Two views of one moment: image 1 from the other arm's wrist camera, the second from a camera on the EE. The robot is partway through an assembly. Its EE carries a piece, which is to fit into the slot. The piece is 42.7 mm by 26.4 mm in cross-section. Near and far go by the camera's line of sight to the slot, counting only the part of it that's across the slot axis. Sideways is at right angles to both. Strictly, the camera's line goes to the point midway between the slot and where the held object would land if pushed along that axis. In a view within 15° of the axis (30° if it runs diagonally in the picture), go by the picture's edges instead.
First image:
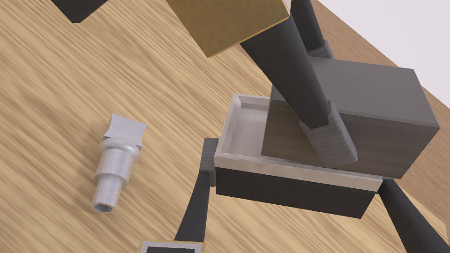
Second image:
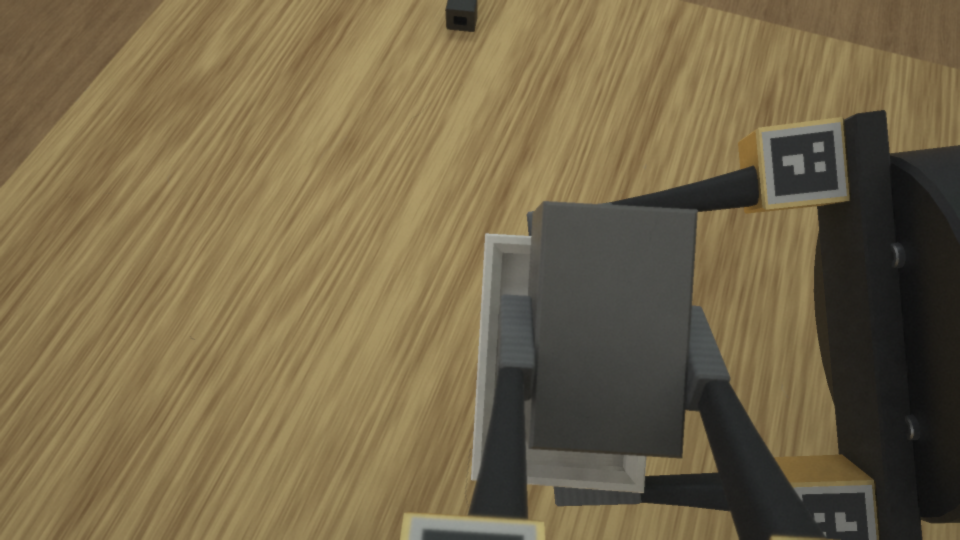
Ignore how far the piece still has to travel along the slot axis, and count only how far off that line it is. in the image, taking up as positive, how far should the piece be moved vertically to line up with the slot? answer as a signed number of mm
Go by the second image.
-9.9 mm
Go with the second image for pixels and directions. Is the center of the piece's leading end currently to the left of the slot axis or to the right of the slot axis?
right
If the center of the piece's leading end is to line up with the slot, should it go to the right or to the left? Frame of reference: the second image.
left
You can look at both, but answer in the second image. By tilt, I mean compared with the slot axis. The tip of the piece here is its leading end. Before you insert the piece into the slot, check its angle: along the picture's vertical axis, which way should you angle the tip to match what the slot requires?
Up
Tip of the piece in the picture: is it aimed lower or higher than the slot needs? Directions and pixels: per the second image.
lower
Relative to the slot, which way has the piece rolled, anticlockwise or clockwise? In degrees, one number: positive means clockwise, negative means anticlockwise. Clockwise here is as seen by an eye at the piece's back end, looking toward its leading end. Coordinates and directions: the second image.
0
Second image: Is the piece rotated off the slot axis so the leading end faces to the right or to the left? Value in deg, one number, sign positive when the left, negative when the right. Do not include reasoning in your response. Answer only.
+2
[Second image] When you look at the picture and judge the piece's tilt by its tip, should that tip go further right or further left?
The tip should go further right.
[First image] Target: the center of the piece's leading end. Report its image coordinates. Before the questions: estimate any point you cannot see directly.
(326, 138)
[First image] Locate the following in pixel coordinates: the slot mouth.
(296, 129)
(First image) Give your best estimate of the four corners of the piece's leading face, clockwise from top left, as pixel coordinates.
(270, 106), (382, 123), (396, 178), (262, 155)
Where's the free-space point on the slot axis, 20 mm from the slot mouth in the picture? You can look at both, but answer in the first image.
(305, 83)
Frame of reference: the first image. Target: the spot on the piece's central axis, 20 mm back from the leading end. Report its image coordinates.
(344, 92)
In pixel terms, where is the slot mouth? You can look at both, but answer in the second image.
(565, 364)
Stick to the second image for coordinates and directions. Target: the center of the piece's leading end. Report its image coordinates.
(589, 318)
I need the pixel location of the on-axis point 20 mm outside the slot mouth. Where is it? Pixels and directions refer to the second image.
(576, 386)
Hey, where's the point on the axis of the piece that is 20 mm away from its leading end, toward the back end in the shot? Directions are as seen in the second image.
(609, 328)
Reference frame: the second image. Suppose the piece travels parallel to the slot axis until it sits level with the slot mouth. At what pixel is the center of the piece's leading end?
(588, 318)
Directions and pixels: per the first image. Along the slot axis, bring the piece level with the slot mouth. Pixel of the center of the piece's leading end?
(325, 141)
